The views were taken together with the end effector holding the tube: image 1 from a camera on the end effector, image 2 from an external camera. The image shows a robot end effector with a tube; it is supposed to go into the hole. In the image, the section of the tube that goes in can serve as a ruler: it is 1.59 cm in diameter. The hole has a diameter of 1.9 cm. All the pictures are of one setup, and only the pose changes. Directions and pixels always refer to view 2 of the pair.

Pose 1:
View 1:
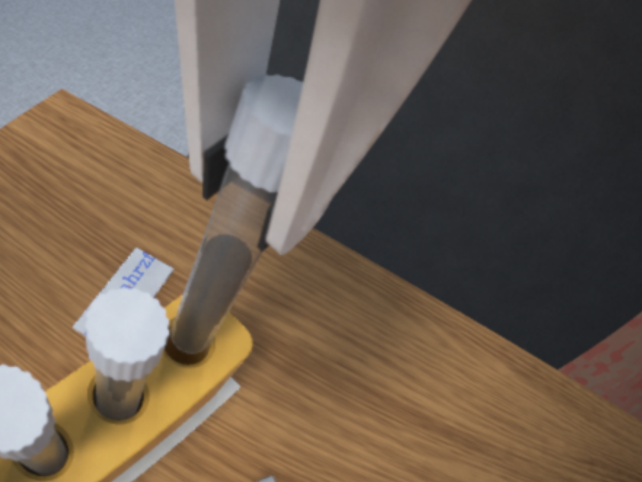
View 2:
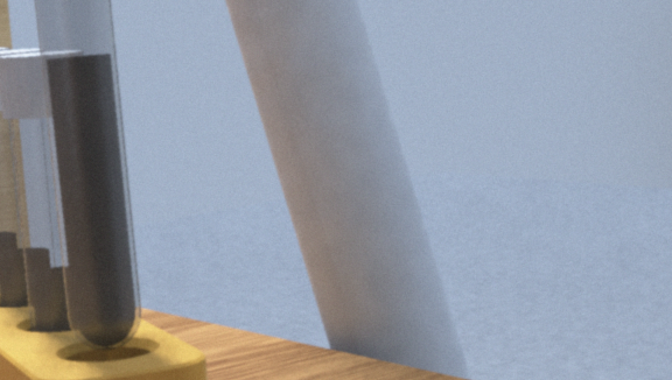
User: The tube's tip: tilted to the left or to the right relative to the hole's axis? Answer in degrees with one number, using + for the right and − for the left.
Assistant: +1

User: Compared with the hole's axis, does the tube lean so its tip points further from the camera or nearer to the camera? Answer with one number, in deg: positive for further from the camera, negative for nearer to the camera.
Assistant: -1
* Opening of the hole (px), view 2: (107, 349)
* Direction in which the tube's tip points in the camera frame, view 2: [0.09, 0.98, 0.16]

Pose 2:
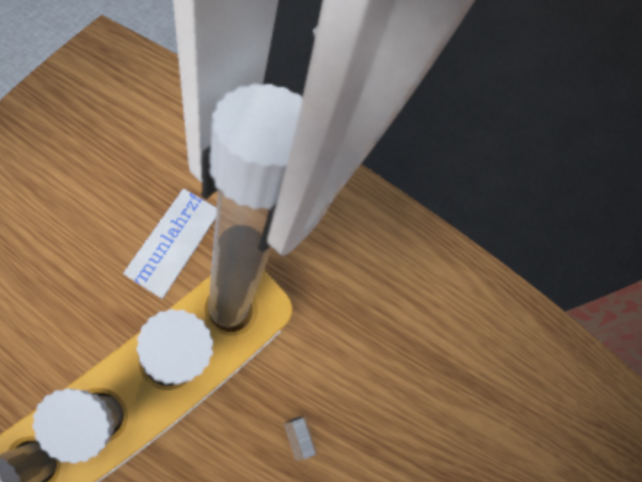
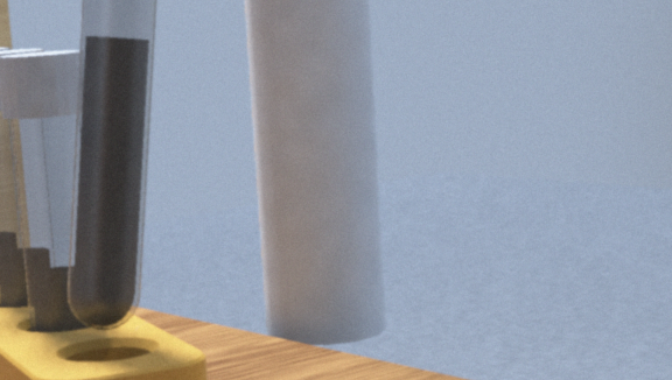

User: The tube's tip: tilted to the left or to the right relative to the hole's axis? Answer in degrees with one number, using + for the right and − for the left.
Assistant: -8

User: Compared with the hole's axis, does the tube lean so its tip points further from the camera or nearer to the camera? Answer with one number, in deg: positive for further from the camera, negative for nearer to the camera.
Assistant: -2
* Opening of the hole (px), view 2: (107, 349)
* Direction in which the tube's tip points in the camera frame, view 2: [-0.06, 0.99, 0.12]
